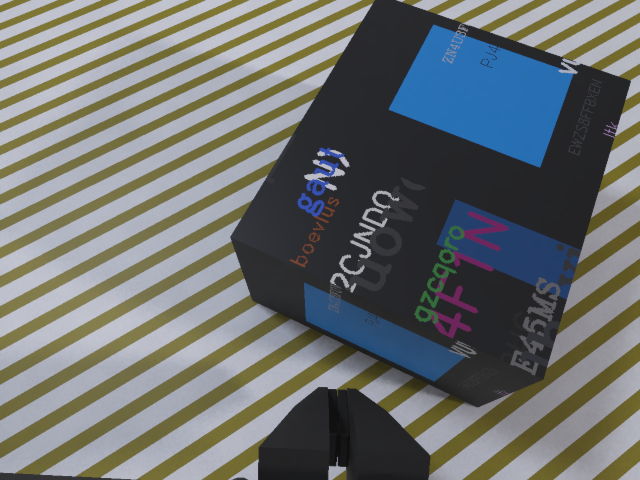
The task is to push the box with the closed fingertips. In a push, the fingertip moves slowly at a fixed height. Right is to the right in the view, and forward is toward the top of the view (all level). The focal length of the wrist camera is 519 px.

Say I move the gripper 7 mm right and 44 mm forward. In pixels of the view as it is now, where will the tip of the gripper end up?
(357, 253)

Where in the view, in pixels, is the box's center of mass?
(427, 198)

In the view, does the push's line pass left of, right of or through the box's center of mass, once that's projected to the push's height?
Left of it

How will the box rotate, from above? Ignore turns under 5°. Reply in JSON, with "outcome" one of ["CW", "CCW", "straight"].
{"outcome": "CW"}
